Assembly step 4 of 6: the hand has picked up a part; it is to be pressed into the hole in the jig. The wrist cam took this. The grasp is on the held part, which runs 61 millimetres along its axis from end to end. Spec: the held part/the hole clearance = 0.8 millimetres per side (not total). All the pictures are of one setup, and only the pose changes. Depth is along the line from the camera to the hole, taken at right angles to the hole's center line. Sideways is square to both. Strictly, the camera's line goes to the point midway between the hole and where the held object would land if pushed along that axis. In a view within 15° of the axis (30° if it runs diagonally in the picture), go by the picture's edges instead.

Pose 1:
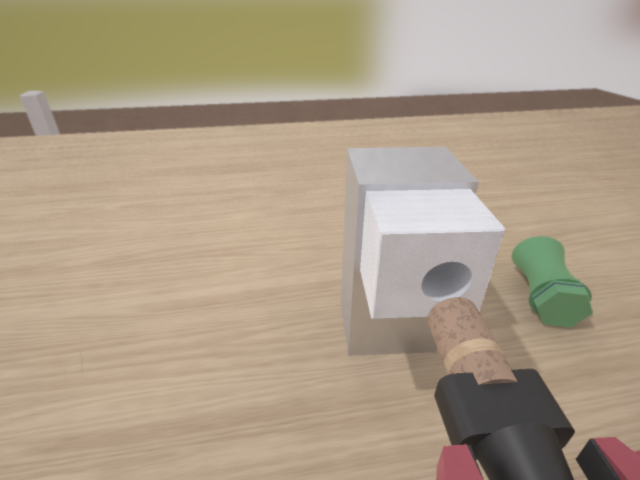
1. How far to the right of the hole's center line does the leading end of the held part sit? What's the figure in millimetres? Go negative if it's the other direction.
-2.8
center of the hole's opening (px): (446, 282)
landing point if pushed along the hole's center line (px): (437, 285)
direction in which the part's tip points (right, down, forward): [-0.08, -0.58, 0.81]

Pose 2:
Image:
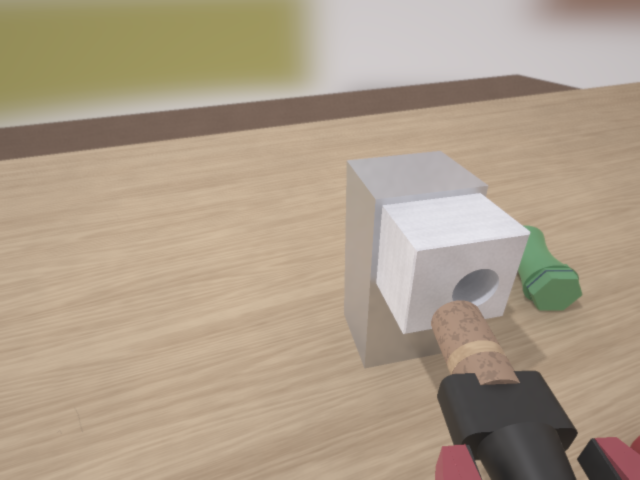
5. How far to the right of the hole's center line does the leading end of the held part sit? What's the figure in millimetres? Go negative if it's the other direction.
-9.4
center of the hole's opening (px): (475, 289)
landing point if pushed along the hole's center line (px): (438, 295)
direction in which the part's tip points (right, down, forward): [-0.05, -0.54, 0.84]

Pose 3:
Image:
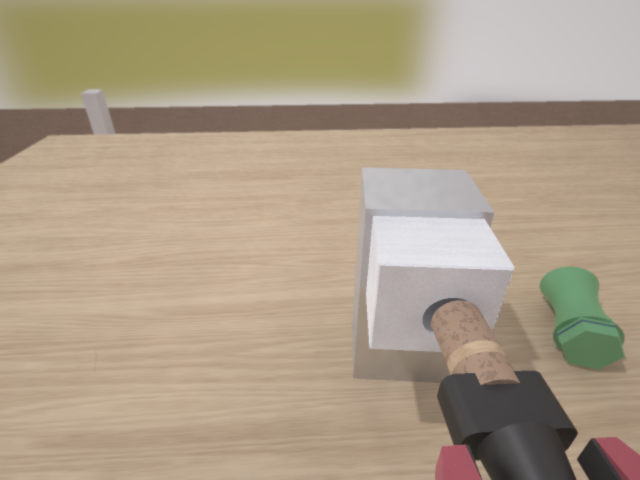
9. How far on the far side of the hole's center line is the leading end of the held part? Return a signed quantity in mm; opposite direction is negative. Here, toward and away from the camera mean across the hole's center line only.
-1.6
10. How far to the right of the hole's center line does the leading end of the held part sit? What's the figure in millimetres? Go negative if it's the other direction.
+1.3
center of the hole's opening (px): (449, 318)
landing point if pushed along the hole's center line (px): (453, 313)
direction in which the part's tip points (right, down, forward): [-0.05, -0.54, 0.84]

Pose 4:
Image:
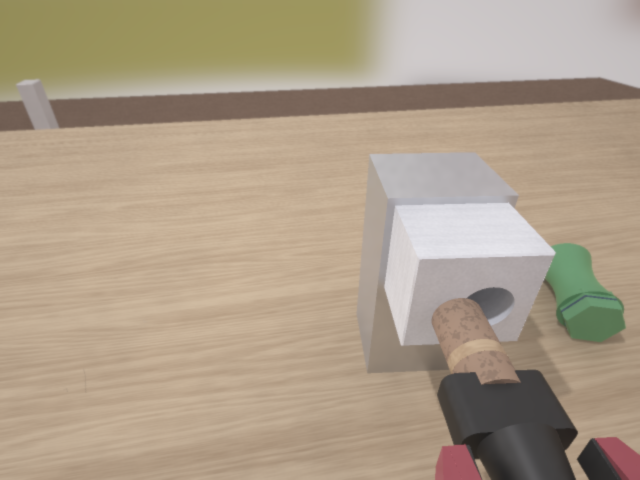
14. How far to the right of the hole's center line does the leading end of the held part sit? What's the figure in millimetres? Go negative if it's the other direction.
-7.8
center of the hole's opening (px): (486, 308)
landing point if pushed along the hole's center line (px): (455, 314)
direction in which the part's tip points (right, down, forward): [-0.05, -0.57, 0.82]

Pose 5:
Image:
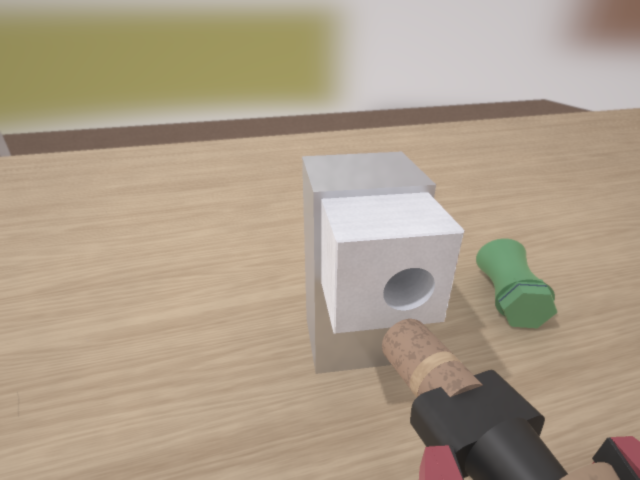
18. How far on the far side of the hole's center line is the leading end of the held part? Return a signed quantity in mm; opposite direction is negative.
+6.4
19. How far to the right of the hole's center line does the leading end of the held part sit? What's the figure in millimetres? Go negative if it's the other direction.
-7.4
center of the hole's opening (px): (409, 289)
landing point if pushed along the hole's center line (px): (392, 315)
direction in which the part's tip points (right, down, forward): [-0.35, -0.40, 0.85]

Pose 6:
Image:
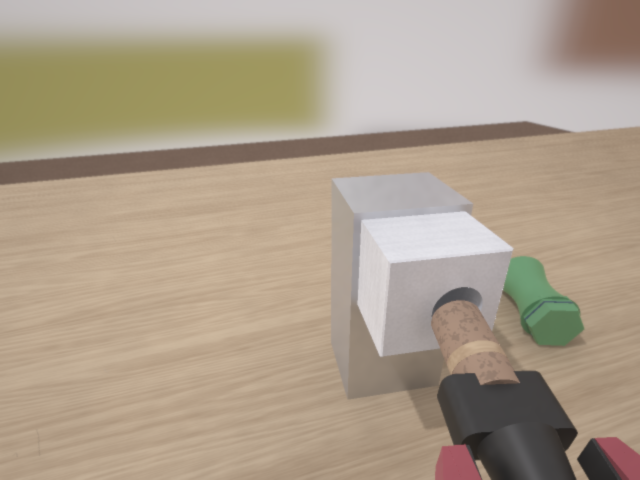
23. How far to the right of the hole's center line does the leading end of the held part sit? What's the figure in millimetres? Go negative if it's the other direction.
-1.9
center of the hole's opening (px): (457, 309)
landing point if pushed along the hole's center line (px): (450, 311)
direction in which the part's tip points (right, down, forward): [-0.05, -0.54, 0.84]

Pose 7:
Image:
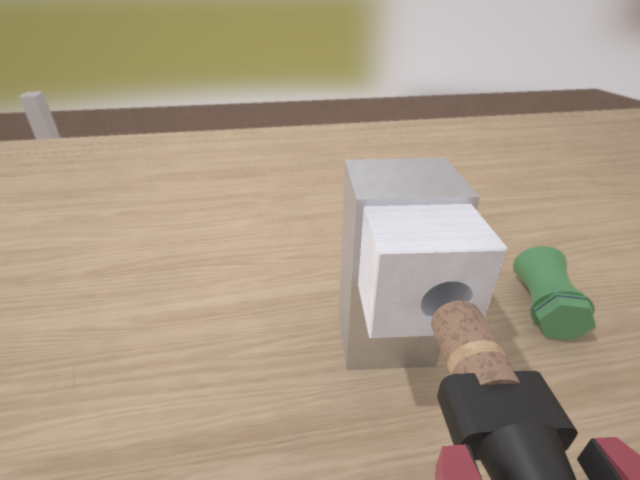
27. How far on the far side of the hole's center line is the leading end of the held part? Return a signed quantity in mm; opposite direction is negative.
0.0
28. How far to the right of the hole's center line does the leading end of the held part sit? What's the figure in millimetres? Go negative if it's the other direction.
0.0
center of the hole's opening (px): (446, 301)
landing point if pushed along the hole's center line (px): (446, 301)
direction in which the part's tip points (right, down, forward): [-0.05, -0.54, 0.84]

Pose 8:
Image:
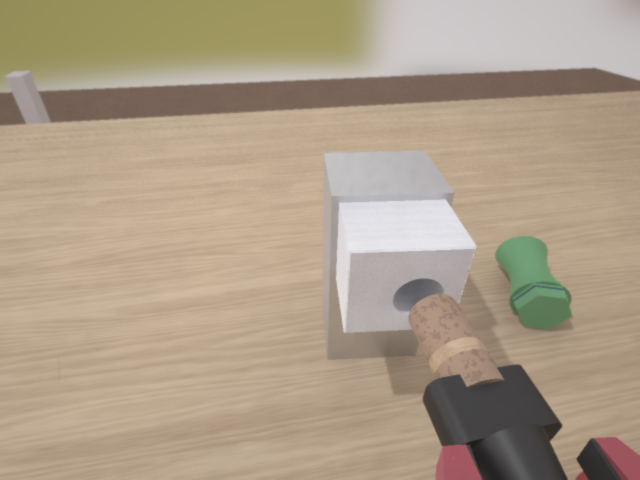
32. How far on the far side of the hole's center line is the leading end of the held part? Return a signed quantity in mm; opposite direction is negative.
-3.7
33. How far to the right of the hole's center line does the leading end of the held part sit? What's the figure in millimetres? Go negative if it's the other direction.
+2.0
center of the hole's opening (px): (418, 297)
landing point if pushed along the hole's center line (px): (421, 287)
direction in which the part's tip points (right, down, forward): [-0.19, -0.61, 0.77]
